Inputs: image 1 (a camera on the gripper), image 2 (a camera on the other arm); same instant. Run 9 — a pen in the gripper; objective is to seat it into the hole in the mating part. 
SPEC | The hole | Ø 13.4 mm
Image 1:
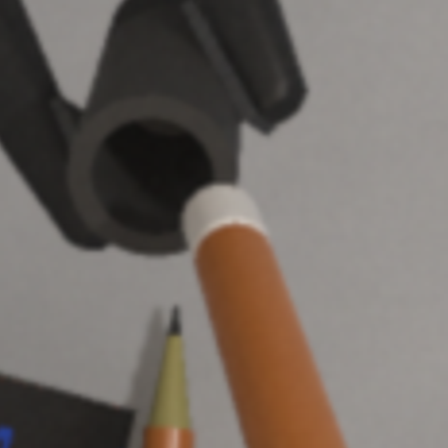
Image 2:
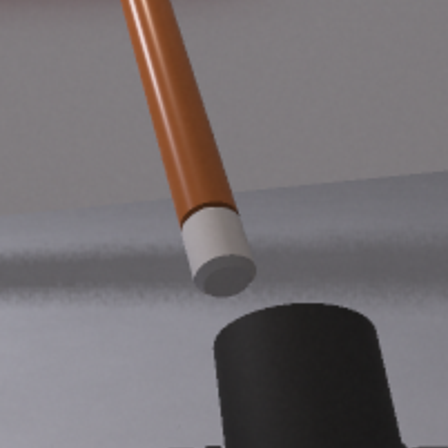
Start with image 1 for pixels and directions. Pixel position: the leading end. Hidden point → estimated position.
(219, 216)

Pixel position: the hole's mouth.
(152, 176)

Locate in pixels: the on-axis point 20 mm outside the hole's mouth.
(138, 251)

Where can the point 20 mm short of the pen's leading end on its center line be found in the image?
(251, 312)

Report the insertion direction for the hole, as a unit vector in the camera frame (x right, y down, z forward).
[0.15, -0.19, 0.97]

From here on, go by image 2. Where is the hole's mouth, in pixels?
(294, 342)

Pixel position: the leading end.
(227, 282)

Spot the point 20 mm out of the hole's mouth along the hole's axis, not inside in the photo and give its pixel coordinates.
(268, 191)

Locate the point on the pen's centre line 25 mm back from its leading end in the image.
(185, 137)

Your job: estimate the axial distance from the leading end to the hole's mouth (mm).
10 mm

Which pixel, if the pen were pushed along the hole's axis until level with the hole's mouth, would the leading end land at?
(237, 361)

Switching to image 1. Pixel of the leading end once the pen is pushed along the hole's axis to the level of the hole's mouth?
(223, 179)

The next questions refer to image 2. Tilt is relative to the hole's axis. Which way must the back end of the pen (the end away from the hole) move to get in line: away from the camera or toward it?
Toward it

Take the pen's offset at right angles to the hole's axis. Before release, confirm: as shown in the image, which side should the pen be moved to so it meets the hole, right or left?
Right

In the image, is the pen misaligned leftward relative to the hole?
Yes

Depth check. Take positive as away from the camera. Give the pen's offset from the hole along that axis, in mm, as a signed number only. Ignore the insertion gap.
+4
